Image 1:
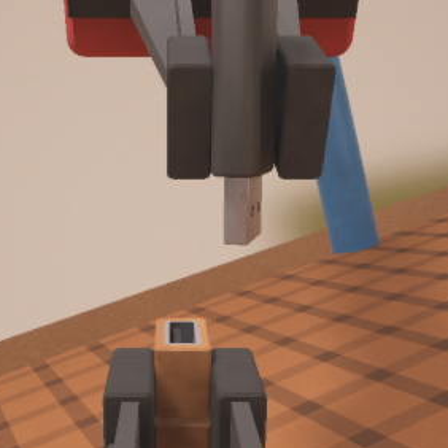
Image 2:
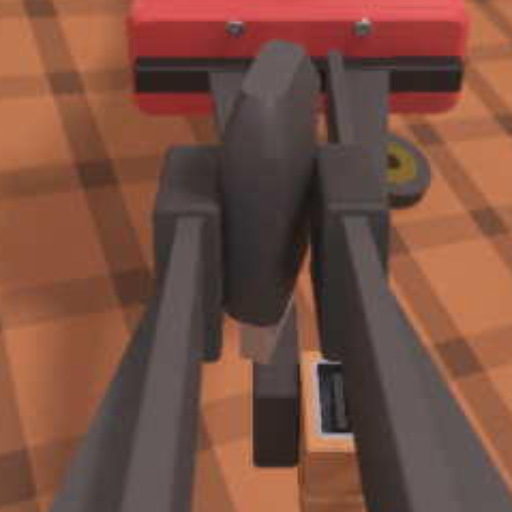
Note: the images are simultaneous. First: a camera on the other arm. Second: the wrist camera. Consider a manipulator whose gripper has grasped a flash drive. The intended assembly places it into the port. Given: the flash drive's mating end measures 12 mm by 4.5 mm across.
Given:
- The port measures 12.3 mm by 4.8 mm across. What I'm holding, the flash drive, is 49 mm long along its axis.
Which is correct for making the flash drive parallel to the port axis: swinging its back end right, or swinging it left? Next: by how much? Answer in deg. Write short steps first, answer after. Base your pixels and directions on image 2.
Tip at (266, 328)
30 mm back along its center line: (270, 181)
If it were straight, that would be at (269, 181)
The difference has a component of 1.8 px right
At about 7.64 px/mm, that's 1.8 / 7.64 = 0.2 mm
Its back end leans asin(0.2 / 30) = 0° that way
Answer: 0 deg
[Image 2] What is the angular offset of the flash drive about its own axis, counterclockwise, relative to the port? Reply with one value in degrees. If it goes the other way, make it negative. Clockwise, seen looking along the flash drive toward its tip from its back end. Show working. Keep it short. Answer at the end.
Across its tip, its midline runs from (252, 324) to (281, 332)
Matched to the port, that would run from (251, 328) to (281, 328)
So it's rolled about 19° clockwise
Answer: -19
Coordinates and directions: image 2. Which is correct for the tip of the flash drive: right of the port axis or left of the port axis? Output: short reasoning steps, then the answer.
Tip at (266, 328), port at (334, 397)
Gap along the axis ≈ 17.7 mm
Pushed straight in, it lands at (265, 399)
Its miss has a component of 68.5 px left
Scale that way ≈ 6.25 px/mm
Offset = 68.5 / 6.25 = 11.0 mm
Answer: left
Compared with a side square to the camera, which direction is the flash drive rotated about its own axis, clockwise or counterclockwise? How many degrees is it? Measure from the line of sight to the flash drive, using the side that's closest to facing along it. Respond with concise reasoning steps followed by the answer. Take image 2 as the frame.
Across its tip, its midline runs from (252, 324) to (281, 332)
Square to the camera, that would run from (251, 328) to (281, 329)
So it's rolled about 17° clockwise
Answer: 17 deg clockwise
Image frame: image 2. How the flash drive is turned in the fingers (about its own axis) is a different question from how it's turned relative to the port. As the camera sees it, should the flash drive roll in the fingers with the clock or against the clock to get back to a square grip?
against the clock
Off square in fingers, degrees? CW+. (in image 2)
+19°
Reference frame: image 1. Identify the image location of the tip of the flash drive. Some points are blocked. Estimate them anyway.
(242, 239)
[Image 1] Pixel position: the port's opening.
(182, 332)
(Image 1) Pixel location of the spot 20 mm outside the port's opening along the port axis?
(182, 227)
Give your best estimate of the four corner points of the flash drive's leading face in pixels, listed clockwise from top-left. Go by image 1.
(222, 244), (238, 233), (261, 234), (247, 245)
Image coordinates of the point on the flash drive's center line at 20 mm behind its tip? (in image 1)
(244, 127)
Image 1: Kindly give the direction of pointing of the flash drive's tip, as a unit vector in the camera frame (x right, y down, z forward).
[0.01, 0.98, 0.20]
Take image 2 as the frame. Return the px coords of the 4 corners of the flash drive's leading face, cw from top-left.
(264, 293), (292, 301), (268, 366), (239, 357)
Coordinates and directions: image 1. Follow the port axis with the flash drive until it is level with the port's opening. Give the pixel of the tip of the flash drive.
(240, 331)
